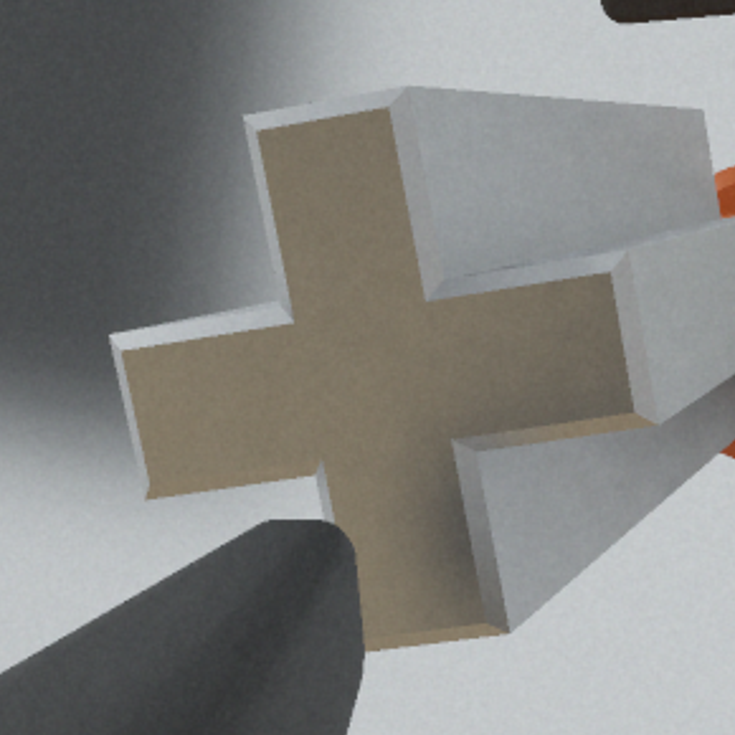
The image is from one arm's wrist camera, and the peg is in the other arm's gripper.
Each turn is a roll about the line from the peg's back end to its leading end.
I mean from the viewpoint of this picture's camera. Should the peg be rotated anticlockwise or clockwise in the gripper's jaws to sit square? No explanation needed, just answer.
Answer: Clockwise
